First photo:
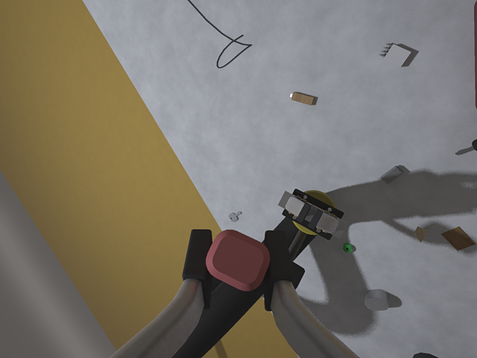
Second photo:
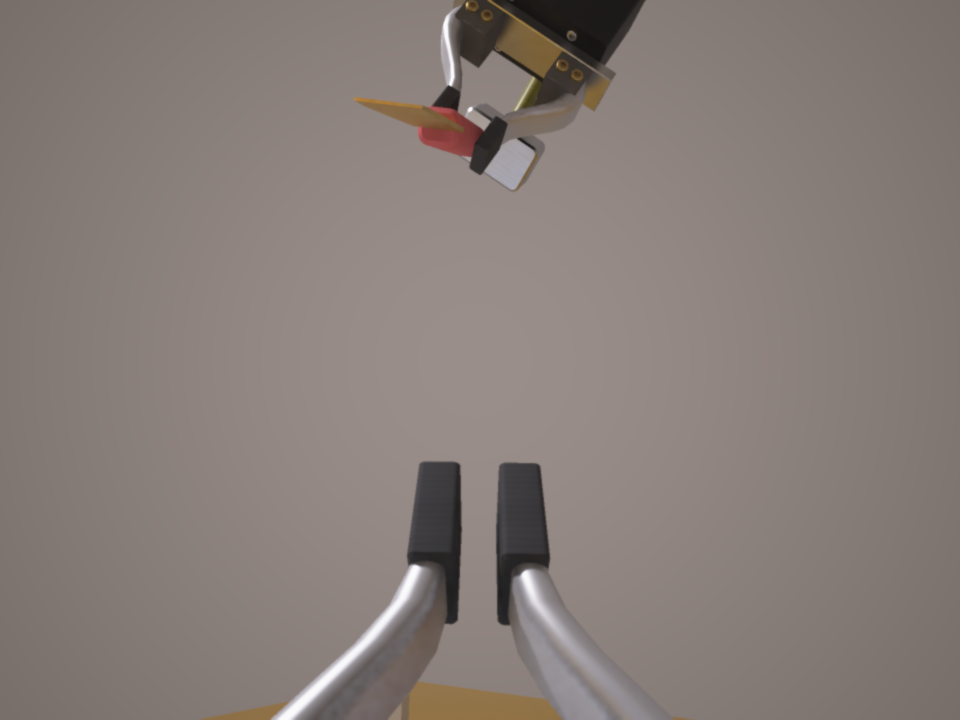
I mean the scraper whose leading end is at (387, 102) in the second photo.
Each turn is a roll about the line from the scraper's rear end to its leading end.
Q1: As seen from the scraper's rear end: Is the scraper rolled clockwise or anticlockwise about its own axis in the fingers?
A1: clockwise
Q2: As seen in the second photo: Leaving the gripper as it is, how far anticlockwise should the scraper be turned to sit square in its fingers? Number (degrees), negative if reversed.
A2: -24
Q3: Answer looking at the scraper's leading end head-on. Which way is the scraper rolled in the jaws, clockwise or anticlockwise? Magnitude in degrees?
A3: anticlockwise, 24°
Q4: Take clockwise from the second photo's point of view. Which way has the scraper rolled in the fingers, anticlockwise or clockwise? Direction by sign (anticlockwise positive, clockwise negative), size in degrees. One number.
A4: 24
